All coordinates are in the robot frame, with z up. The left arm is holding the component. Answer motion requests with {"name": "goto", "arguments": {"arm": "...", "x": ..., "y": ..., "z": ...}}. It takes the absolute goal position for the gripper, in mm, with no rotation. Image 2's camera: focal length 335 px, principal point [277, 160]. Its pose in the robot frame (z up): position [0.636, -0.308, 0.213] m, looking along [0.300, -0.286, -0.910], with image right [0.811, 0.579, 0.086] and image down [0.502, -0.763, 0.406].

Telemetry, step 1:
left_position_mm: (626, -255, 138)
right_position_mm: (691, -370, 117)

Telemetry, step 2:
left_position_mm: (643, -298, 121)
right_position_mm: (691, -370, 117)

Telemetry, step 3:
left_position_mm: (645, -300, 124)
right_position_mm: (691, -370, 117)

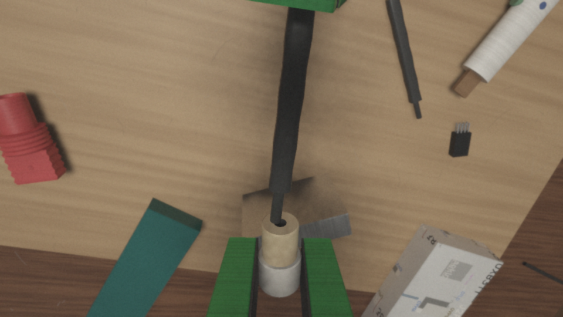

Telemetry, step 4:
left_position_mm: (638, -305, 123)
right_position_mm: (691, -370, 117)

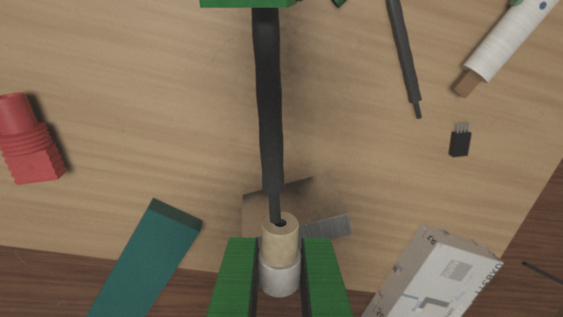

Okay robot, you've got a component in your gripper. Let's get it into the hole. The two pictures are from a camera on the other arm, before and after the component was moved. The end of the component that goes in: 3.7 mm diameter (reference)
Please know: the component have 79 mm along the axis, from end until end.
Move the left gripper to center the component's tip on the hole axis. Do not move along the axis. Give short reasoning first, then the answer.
Now at (638, -305, 123)
Move by (1, 1, 0)
x: 638 + 1 = 639
y: -305 + 1 = -304
z: 123 + 0 = 123
=> {"name": "goto", "arguments": {"arm": "left", "x": 639, "y": -304, "z": 123}}
